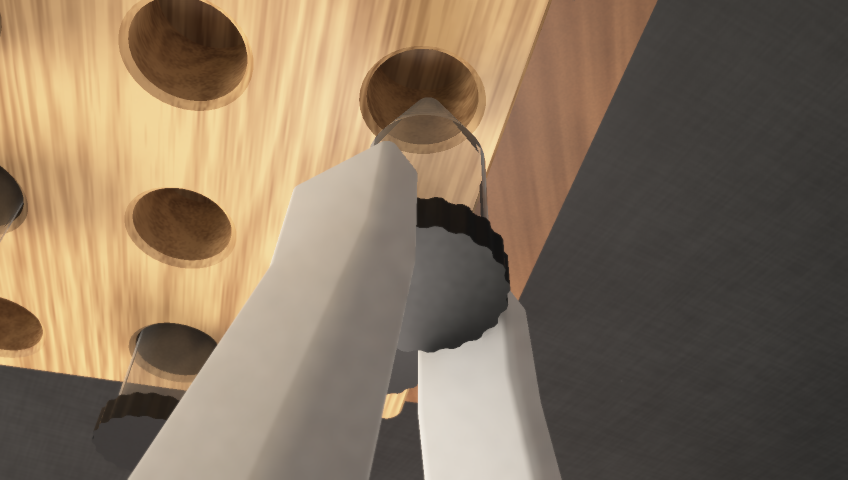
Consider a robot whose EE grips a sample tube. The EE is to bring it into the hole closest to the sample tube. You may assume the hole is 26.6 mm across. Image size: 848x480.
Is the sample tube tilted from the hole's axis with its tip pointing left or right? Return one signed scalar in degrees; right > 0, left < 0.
1.2
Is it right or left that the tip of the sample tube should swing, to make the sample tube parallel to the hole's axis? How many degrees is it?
left, 1.2°
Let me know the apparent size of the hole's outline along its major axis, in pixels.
112 px
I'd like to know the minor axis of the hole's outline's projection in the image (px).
95 px
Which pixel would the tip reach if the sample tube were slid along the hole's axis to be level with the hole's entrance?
[428, 103]
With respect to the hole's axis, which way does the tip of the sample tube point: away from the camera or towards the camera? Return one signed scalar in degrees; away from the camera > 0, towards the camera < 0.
1.7
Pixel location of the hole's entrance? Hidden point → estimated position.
[422, 102]
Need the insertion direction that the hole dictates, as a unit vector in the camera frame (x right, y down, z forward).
[0.01, -0.68, 0.73]
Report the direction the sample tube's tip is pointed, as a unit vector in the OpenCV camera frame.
[0.03, -0.66, 0.75]
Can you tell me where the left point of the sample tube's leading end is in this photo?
[414, 108]
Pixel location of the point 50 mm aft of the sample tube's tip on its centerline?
[422, 251]
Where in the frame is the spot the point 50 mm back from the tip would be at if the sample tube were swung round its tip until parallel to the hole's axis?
[427, 257]
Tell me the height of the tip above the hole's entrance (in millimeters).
2.2 mm
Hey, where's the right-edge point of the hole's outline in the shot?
[478, 103]
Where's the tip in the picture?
[428, 109]
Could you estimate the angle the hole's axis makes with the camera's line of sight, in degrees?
33.0°
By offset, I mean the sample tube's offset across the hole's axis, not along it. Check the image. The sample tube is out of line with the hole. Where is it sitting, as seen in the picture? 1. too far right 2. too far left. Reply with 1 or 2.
1
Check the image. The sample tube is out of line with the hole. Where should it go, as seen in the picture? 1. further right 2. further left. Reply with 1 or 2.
2
